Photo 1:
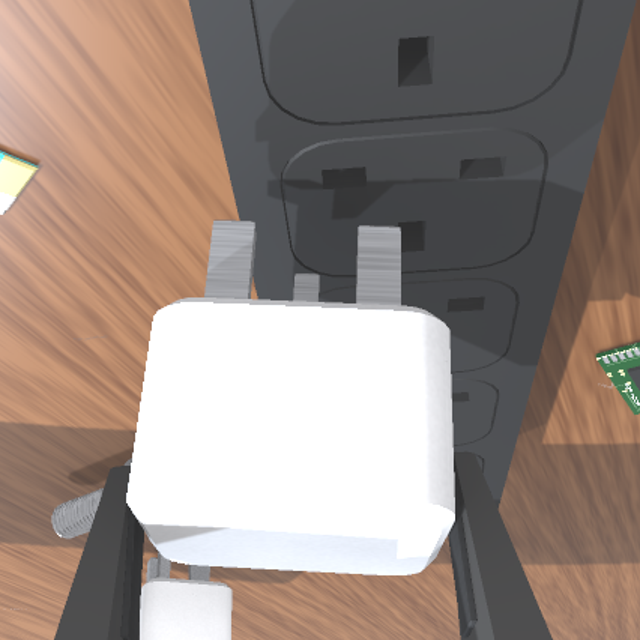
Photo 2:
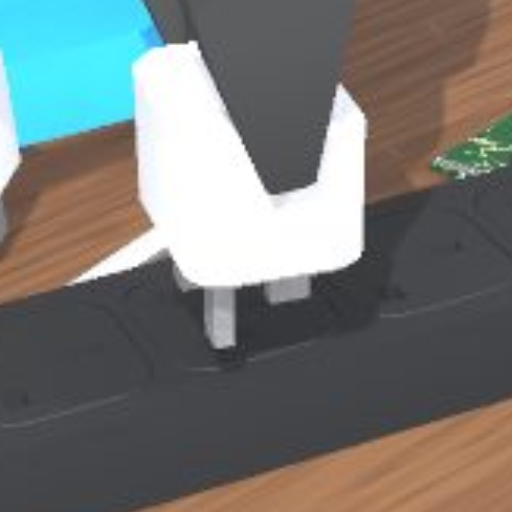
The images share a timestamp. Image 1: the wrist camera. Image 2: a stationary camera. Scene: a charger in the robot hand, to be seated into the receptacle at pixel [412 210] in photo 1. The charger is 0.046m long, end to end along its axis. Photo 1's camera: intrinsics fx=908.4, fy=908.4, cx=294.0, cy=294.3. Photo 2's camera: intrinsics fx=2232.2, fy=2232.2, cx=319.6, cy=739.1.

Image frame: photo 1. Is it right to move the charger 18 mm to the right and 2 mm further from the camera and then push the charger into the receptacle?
No. Swing the charger's rear end 5 deg to the right and 4 deg nearer to the camera, pivoting on its tip. Twist it 4 deg anticlockwise, as seen from its rear end. Then make that move, and push it straight in.
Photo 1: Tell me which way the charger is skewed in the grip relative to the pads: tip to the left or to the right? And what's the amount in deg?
Right, 5 deg
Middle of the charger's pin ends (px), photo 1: (307, 260)
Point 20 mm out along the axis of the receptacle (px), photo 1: (423, 310)
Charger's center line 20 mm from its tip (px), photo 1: (300, 373)
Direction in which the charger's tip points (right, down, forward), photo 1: [0.06, -0.87, 0.49]
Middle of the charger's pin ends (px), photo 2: (250, 303)
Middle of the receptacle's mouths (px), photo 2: (230, 309)
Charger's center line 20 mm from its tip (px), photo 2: (248, 211)
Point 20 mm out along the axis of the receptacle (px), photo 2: (219, 219)
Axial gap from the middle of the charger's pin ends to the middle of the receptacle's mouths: 10 mm
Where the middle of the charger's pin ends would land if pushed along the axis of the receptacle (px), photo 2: (255, 349)
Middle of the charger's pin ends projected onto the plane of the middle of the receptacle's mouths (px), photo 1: (305, 211)
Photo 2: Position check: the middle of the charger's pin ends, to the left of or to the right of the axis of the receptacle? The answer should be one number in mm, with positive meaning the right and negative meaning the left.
4
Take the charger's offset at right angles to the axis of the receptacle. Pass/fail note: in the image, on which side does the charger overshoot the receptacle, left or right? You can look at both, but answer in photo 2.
Right
